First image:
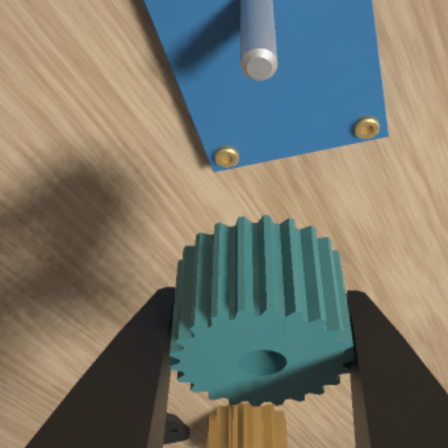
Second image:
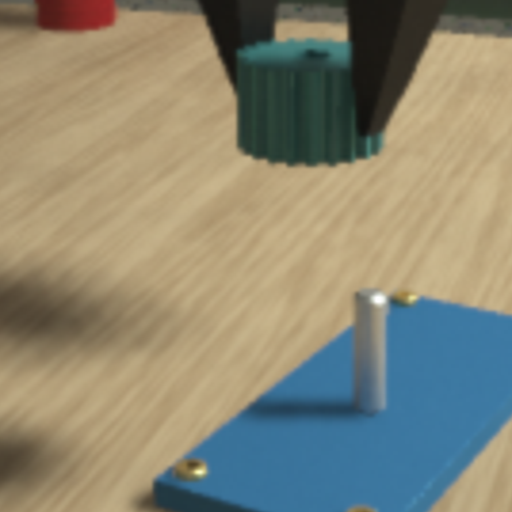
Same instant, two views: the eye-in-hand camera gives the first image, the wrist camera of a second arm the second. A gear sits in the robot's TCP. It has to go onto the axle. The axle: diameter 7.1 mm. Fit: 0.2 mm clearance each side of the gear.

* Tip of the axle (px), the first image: [259, 68]
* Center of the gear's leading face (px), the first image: [259, 272]
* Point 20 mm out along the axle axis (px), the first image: [262, 133]
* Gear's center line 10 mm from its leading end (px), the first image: [261, 320]
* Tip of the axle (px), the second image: [370, 291]
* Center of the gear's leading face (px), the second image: [310, 144]
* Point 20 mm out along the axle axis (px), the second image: [372, 201]
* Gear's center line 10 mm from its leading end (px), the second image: [311, 94]
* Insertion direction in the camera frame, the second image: [-0.06, 0.93, 0.37]
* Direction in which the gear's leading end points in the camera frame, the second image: [-0.06, 0.93, 0.37]
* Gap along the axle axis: 35.8 mm
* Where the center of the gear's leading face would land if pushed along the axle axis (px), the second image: [310, 315]
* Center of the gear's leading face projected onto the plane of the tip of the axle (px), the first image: [255, 140]
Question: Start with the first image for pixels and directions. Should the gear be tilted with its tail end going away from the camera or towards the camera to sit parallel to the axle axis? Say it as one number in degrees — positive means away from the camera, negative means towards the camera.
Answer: 0
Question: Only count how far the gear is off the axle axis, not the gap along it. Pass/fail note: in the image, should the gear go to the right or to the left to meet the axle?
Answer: To the right
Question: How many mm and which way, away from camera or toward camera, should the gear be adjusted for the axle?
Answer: 17.4 mm toward the camera.
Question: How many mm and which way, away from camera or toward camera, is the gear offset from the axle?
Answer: 17.4 mm away from the camera.
